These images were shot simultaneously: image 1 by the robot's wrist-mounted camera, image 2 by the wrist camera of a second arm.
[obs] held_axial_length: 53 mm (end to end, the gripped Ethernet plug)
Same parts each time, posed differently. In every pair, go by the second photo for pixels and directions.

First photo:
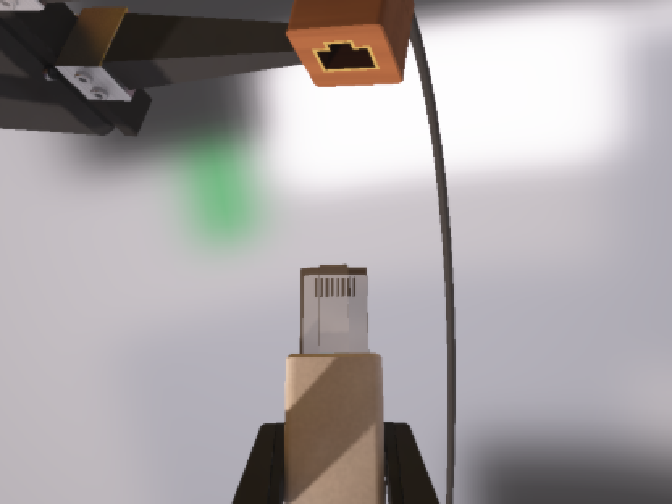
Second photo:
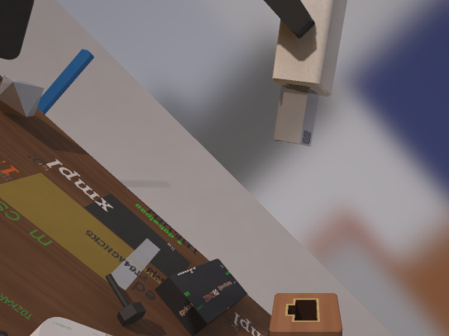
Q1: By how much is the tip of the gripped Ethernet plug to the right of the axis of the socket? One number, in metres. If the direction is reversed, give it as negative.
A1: -0.0031
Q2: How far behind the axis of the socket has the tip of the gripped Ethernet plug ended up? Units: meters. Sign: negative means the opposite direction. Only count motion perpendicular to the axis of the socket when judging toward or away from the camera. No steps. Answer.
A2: +0.0071
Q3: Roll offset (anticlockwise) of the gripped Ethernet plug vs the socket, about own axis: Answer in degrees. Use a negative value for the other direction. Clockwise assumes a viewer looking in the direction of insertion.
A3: -16
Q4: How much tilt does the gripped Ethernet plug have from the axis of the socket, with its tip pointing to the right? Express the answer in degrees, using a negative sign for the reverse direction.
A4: -9

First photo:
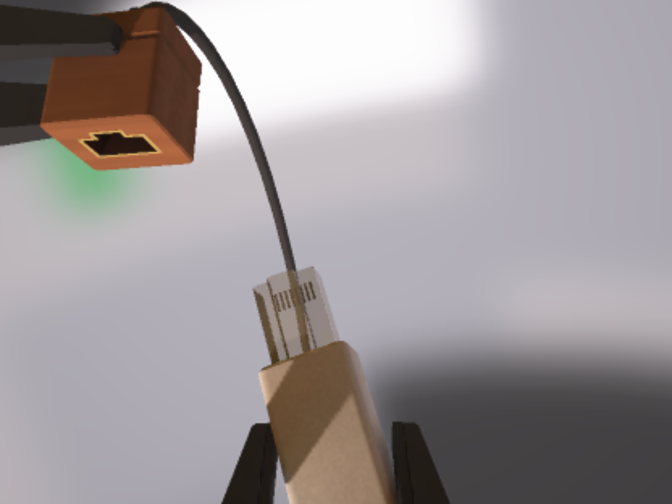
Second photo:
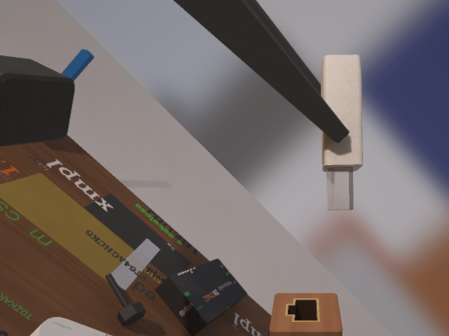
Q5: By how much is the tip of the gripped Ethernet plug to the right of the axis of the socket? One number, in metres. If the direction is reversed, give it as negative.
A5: +0.0117
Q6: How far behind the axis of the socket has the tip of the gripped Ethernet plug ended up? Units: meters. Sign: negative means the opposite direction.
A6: +0.0303
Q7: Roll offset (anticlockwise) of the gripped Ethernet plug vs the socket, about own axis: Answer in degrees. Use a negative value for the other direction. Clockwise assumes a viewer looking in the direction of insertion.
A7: +1
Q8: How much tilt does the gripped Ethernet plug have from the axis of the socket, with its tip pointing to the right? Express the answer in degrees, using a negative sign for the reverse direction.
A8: +2

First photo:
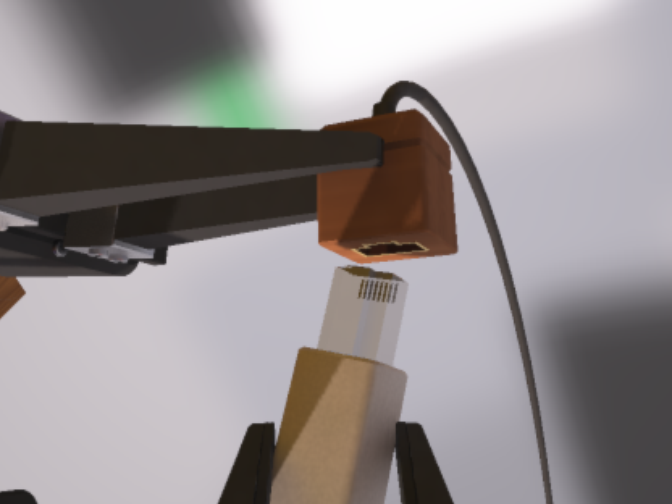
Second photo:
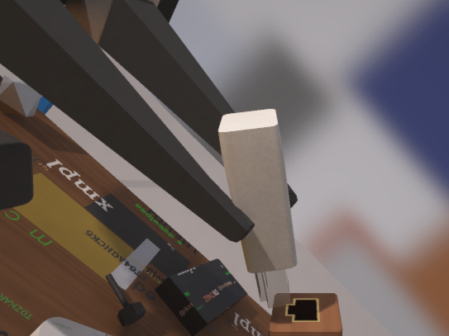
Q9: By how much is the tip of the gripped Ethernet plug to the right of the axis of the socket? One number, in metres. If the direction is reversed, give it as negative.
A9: -0.0083
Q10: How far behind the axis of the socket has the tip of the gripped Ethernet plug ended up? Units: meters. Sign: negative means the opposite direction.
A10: -0.0004
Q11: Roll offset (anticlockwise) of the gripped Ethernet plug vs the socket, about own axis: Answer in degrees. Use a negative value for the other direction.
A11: +6
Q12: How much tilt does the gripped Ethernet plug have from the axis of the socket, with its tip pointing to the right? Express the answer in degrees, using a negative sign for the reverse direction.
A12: +6

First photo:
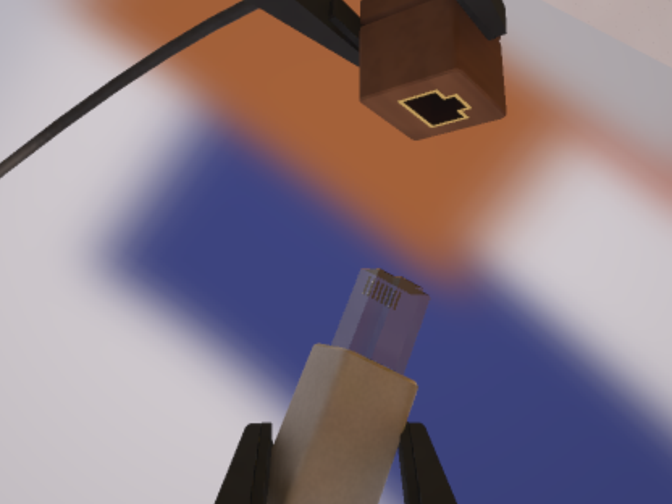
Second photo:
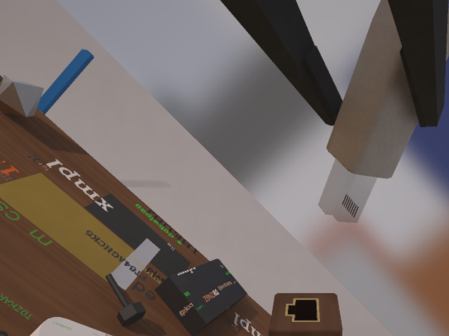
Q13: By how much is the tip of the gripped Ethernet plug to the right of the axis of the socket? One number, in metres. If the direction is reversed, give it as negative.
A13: +0.0090
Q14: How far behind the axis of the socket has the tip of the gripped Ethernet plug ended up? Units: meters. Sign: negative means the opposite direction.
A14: +0.0010
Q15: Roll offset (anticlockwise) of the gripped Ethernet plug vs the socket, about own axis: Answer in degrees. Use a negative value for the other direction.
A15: +25
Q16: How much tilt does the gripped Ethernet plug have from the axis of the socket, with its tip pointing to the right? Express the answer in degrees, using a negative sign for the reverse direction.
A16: -18

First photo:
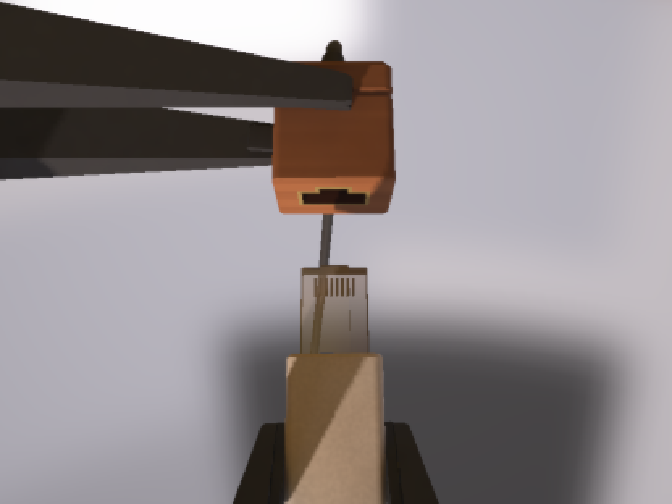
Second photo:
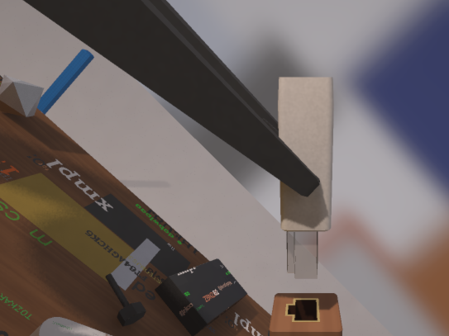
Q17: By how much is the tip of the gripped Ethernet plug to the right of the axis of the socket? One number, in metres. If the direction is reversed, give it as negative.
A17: 0.0000
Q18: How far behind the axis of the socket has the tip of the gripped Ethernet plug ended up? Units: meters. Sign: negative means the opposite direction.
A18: 0.0000
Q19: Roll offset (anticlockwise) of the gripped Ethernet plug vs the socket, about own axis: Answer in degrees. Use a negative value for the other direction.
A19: 0
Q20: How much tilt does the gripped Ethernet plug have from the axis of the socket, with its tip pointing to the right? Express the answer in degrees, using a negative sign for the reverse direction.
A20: 0

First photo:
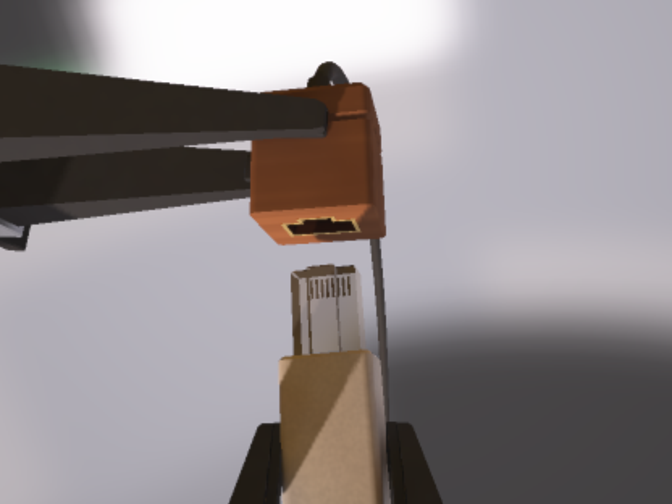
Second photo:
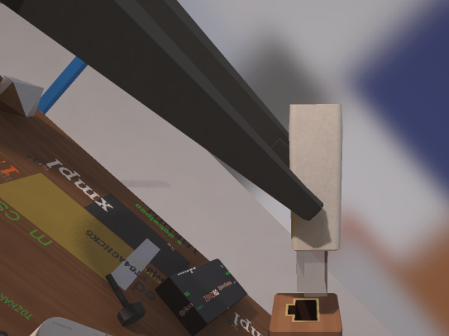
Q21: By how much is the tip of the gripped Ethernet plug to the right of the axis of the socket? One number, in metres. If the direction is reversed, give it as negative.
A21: +0.0028
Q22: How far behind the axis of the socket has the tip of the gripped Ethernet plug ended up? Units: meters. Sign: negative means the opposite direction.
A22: +0.0002
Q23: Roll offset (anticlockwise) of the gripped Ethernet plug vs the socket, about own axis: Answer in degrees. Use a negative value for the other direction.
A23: +1
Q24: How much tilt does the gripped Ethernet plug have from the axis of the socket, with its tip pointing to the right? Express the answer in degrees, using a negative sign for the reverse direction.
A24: +1
